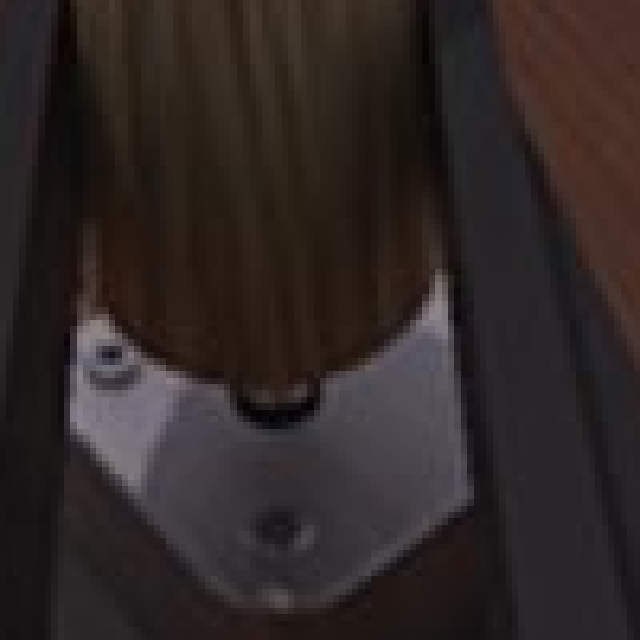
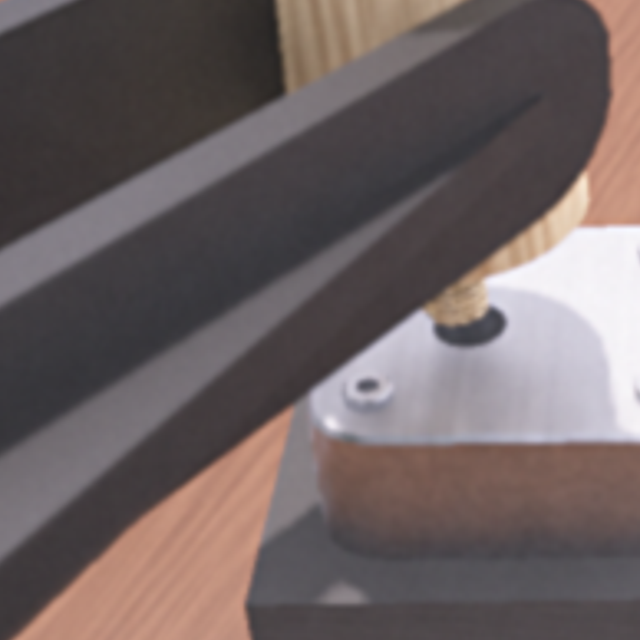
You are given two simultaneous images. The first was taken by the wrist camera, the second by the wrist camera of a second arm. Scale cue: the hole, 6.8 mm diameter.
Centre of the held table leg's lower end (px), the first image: (276, 376)
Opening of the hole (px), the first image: (277, 393)
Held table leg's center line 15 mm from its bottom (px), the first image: (262, 203)
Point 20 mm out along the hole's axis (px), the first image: (259, 165)
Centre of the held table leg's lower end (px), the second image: (455, 305)
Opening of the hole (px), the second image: (469, 324)
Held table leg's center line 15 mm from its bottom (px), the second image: (440, 161)
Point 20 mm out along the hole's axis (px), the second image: (451, 133)
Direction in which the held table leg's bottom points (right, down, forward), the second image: [0.02, 0.84, 0.55]
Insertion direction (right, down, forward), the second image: [0.02, 0.84, 0.55]
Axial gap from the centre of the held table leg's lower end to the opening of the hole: 3 mm
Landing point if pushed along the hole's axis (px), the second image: (458, 334)
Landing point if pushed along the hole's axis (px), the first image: (279, 411)

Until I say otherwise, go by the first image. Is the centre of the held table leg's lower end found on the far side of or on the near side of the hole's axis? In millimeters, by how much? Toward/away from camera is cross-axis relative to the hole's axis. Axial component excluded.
2 mm to the near side

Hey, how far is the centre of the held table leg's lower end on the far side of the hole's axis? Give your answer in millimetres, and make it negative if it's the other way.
-2

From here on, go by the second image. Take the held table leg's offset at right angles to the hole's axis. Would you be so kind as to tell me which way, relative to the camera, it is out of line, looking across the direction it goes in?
Toward the camera

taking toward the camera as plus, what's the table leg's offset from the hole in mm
+1 mm
